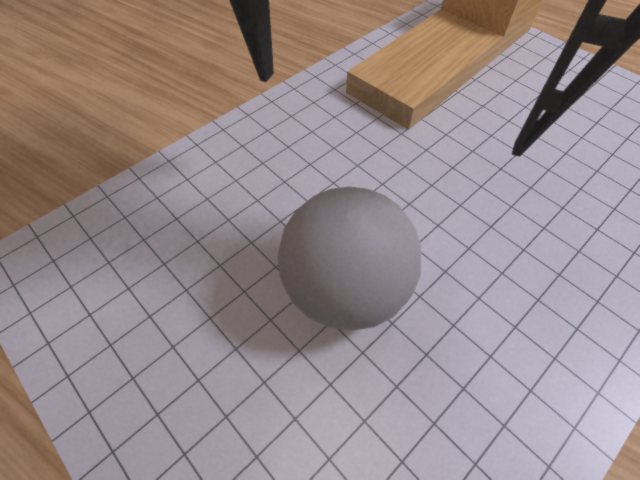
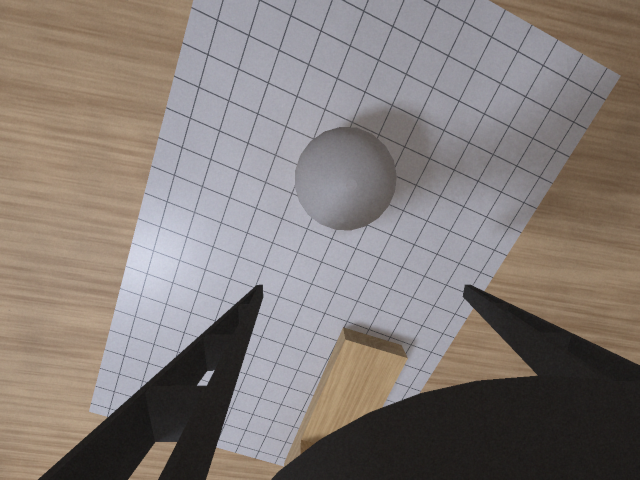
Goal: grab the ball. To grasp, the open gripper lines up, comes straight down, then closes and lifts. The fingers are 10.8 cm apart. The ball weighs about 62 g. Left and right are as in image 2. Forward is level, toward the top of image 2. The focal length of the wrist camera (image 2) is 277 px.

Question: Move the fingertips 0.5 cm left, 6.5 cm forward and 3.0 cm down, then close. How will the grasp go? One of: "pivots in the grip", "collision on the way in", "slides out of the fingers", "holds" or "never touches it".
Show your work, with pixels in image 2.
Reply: Open fingertips: (257, 162) and (444, 164)
Their height above the table: 2.9 cm
Way in: clear.
The fingers overlap it by 2.8 cm from their tips.
Width at the pads: 5.6 cm
Once gripped, the pads press on it about 20° from head-on.
Weight: about 62 g
Center of mass: (344, 180), 1.0 cm horizontally from the middle of where it's gripped
The pads can hold that.
Answer: holds

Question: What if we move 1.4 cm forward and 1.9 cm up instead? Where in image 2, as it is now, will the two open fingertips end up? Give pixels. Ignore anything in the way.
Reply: (254, 280) and (489, 280)

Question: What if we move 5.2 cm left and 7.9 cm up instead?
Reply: (4, 433) and (426, 427)
